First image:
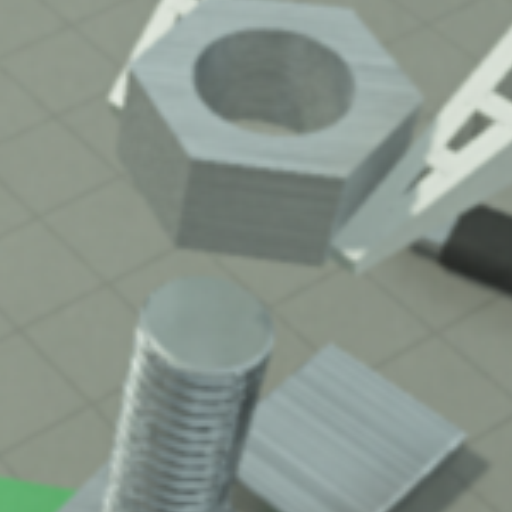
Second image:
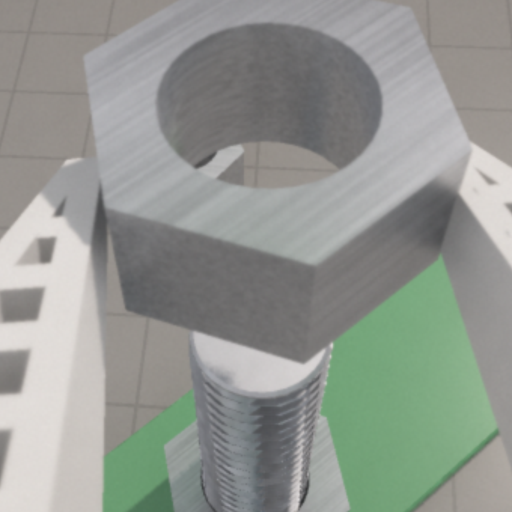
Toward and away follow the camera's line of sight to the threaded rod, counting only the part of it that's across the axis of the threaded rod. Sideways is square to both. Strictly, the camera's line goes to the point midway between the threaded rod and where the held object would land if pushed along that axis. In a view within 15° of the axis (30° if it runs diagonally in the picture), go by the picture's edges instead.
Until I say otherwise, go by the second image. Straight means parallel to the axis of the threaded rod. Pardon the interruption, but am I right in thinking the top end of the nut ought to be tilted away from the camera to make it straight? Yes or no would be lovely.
No
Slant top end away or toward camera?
toward
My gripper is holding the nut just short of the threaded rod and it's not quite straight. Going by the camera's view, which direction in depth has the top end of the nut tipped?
Away from the camera
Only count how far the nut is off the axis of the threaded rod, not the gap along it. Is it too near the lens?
Yes
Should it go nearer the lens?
No
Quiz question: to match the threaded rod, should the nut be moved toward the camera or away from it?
Away from it
